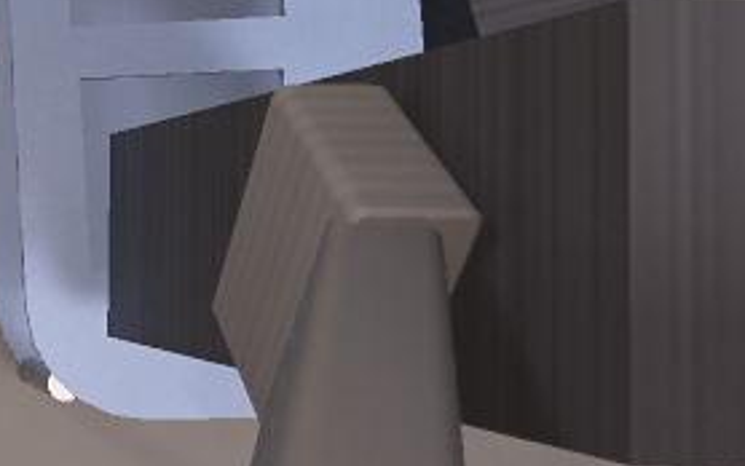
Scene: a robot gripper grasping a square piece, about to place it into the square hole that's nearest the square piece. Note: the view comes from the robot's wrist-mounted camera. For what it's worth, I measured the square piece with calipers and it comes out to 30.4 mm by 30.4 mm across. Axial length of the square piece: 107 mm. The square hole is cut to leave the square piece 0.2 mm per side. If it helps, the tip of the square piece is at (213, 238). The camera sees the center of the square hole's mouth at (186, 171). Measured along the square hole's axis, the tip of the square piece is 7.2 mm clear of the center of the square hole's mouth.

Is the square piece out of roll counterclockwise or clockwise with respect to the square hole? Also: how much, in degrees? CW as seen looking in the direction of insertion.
Clockwise, 4°
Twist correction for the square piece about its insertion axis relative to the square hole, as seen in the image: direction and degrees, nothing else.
counterclockwise 4°
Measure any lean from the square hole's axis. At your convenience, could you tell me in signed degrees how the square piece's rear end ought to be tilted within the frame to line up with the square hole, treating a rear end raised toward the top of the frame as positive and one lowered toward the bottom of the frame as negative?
+2°
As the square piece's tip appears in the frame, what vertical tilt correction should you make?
Tip tilted down
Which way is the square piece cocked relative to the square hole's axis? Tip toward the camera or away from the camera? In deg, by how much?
Toward, 2°
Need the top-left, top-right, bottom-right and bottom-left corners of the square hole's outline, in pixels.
(79, 78), (283, 68), (297, 266), (90, 273)
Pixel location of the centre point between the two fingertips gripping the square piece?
(528, 211)
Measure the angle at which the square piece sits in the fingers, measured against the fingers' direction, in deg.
38°
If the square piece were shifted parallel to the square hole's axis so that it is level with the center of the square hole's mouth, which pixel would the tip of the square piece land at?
(196, 239)
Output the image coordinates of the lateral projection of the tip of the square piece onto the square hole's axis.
(202, 167)
